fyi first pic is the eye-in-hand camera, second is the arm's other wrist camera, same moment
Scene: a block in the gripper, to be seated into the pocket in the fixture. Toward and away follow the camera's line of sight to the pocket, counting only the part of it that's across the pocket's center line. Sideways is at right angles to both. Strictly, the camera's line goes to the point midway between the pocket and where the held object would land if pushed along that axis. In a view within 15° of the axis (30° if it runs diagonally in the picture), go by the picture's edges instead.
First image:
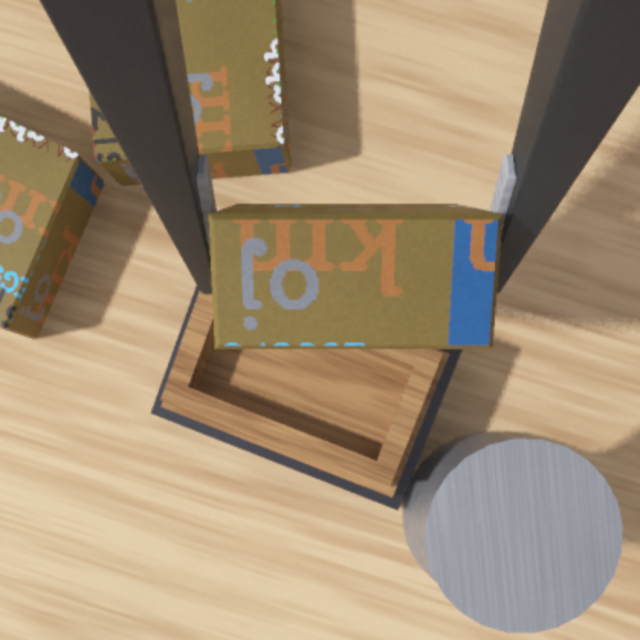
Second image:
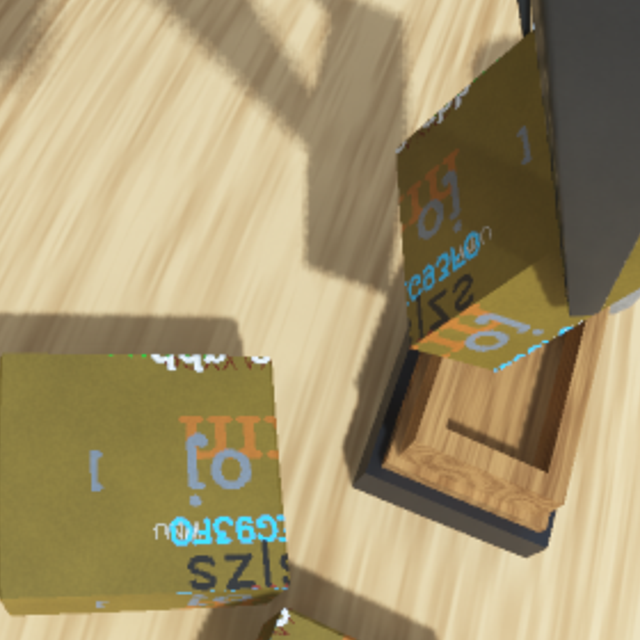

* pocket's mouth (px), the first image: [300, 376]
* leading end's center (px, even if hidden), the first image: [345, 254]
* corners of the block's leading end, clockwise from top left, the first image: [242, 207], [449, 207], [444, 300], [245, 300]
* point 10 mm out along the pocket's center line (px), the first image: [296, 373]
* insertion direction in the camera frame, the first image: [0.06, -0.10, 0.99]
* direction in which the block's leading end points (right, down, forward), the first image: [0.00, -0.38, 0.92]
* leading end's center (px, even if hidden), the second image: [442, 258]
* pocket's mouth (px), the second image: [525, 353]
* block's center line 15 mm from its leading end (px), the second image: [491, 221]
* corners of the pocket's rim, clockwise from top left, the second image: [504, 244], [593, 289], [548, 473], [445, 428]
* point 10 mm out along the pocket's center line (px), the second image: [546, 334]
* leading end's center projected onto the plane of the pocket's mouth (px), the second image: [415, 294]
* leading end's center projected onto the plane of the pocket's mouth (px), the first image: [347, 269]
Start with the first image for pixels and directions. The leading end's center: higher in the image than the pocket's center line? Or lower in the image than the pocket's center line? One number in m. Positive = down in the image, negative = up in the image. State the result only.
-0.0250
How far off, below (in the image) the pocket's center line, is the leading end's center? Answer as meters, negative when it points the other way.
-0.0250
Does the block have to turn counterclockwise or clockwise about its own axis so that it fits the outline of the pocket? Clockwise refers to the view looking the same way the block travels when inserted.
clockwise
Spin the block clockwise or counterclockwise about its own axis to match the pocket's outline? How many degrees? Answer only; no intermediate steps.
21° clockwise
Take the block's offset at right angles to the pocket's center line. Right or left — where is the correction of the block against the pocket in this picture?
Left
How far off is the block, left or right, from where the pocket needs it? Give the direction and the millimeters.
11.4 mm right
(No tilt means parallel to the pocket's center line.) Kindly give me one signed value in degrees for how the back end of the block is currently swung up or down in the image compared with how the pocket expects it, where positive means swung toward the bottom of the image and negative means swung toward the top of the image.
+17°
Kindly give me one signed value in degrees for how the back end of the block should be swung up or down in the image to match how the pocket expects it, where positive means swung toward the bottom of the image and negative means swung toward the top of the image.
-17°
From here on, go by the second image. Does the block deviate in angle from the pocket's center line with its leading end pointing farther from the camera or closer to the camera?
closer
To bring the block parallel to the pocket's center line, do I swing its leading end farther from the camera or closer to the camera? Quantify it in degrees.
14° farther
